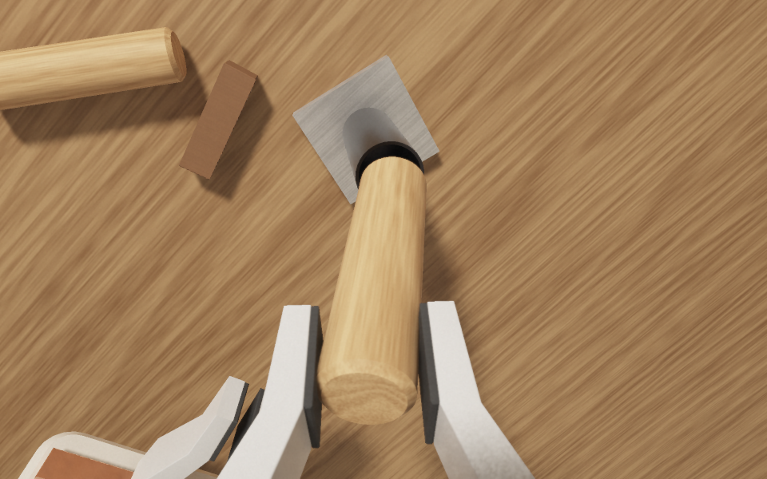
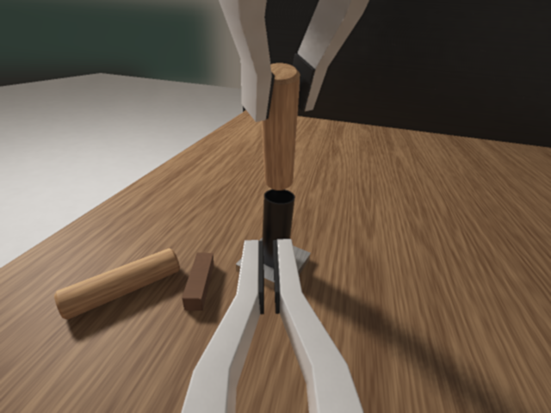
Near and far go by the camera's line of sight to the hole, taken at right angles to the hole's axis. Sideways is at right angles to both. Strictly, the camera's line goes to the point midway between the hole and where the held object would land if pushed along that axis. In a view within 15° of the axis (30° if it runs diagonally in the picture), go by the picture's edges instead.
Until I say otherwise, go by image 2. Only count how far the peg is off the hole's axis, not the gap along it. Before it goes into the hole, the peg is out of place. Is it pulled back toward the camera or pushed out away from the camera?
Pushed out
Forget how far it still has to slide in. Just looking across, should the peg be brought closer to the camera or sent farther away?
closer
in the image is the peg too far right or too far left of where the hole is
too far left
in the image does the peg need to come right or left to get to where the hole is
right
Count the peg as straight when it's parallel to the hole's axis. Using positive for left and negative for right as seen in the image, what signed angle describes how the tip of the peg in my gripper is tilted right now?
-2.7°
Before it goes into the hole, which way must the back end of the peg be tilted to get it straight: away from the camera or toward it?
The back end must be tilted 19.4° away from the camera.
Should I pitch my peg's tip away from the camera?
No.
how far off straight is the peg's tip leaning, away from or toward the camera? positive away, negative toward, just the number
+19.4°
